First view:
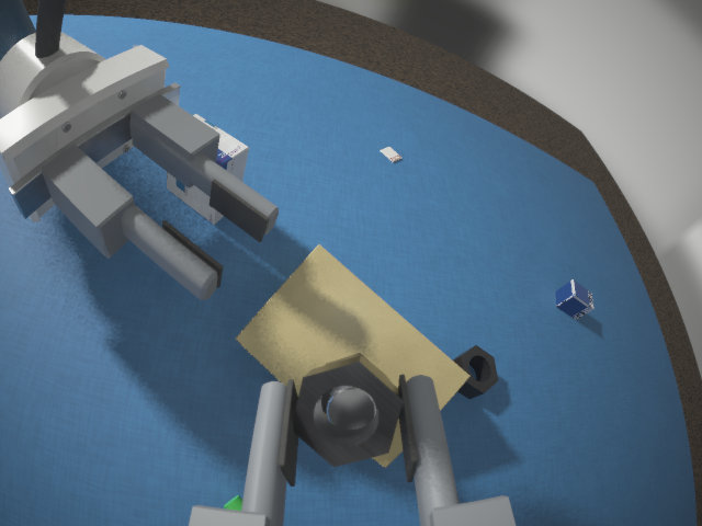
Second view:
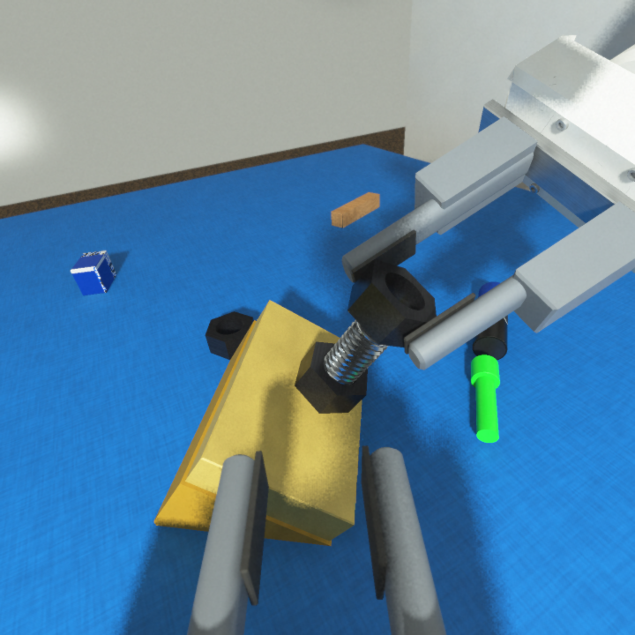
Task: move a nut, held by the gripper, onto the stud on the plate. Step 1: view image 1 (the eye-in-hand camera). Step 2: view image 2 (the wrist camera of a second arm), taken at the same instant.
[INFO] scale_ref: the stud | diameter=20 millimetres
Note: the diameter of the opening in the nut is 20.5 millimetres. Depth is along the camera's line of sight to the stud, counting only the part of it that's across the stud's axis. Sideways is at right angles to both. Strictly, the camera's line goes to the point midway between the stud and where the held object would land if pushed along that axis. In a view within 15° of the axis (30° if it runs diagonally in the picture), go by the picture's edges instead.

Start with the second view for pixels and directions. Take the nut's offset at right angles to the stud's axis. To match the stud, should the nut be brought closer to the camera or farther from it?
Farther
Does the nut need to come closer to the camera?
No.
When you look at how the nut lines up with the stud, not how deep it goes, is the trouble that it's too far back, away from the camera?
No
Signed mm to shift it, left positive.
-2.1 mm
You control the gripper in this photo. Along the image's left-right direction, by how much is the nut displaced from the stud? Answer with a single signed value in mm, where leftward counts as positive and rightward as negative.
+2.1 mm
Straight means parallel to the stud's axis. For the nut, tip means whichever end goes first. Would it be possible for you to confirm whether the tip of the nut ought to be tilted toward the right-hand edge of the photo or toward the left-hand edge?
It ought to be tilted toward the right-hand edge.
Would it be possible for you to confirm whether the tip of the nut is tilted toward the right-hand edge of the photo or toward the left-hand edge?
It is tilted toward the left-hand edge.
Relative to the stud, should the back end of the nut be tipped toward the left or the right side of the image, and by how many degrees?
Toward the left side, 2 degrees
